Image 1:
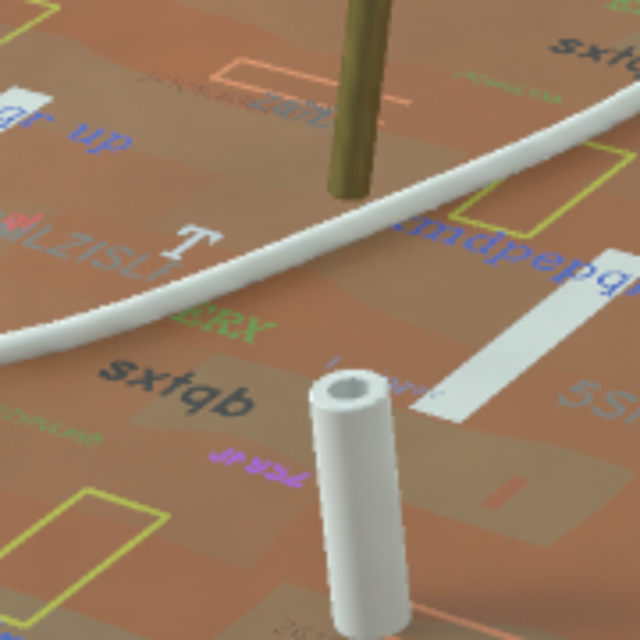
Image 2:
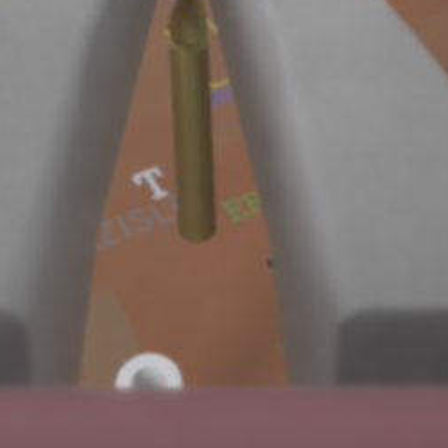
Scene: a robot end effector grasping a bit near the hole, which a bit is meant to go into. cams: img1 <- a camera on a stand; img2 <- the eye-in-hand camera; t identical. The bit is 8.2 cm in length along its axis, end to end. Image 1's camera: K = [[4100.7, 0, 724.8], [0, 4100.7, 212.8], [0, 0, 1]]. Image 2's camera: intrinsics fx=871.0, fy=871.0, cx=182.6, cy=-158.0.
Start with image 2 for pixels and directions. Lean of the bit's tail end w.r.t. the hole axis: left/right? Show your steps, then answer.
Bottom at (197, 233)
30 mm back along its center line: (190, 77)
If it were straight, that would be at (198, 100)
The difference has a component of 7.2 px left
At about 5.82 px/mm, that's 7.2 / 5.82 = 1.2 mm
Its tail end leans asin(1.2 / 30) = 2° that way, so its bottom points right
Answer: left

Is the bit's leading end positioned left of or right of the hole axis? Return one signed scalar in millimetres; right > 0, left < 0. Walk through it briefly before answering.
Bottom at (197, 233), hole at (149, 383)
Gap along the axis ≈ 41.5 mm
Pushed straight in, it lands at (195, 387)
Its miss has a component of 46.6 px right
Scale that way ≈ 4.98 px/mm
Offset = 46.6 / 4.98 = 9.4 mm
Answer: 9.4

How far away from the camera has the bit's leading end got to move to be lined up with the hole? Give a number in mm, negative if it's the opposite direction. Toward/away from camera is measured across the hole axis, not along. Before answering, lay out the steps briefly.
Image 2: bottom at (197, 233), hole at (149, 383)
Image 1: bottom at (347, 195), hole at (349, 388)
Let g be the gap along the axis, d the offset away from image 2's camera, and s the offset to the right in image 2
s ≈ 9.3 mm
In image 2 it looks 22.7 mm out along the axis: 0.57 g + 0.82 d - 0.03 s = 22.7
In image 1 it looks 31.0 mm out along the axis: 0.86 g + 0.21 d - 0.47 s = 31.0
Solving: g = 41.3 mm, d = -0.7 mm
Answer: 0.7

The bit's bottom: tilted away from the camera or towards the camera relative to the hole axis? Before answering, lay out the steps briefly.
If it were straight, the bit would be seen about 43° from end-on
It's seen about 56° from end-on
Its tail end leans 56 - 43 = 13° away from the camera, so its bottom points towards the camera
Answer: towards
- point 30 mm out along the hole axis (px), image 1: (333, 232)
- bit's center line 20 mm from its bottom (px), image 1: (361, 77)
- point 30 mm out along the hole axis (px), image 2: (147, 275)
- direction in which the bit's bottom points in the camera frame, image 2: [0.04, 0.99, 0.16]
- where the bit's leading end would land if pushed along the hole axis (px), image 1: (369, 414)

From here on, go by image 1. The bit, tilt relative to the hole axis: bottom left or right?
left
